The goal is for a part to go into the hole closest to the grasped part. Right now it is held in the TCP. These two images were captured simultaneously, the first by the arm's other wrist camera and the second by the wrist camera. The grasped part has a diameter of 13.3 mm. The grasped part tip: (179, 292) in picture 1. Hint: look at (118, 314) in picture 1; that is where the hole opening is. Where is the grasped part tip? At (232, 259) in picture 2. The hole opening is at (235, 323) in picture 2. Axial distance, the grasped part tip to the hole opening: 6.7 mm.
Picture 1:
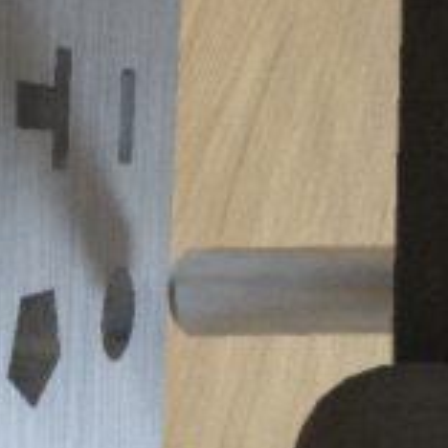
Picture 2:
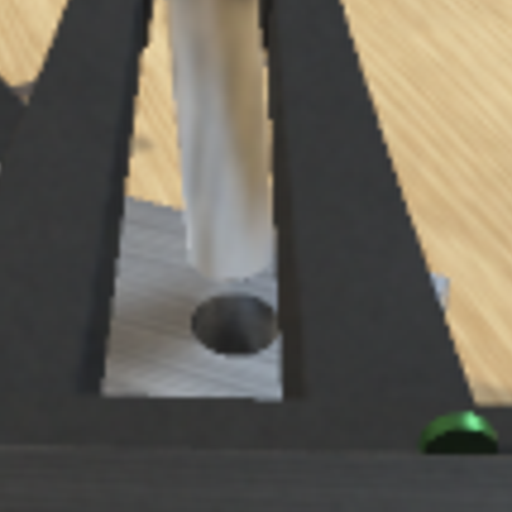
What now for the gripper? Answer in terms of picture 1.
Swing the part's back end 5° toward the bottom of the picture and 3° further from the camera, pivoting on its tip. Move the part 4 mm toward the bottom of the picture and 6 mm nearer to the camera. Then push it straight in.
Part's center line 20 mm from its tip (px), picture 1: (315, 290)
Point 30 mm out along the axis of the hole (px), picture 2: (244, 159)
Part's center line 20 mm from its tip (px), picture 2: (224, 150)
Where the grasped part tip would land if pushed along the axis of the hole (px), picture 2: (230, 293)
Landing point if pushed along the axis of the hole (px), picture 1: (134, 289)

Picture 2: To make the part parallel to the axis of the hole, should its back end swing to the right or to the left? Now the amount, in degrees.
6° right
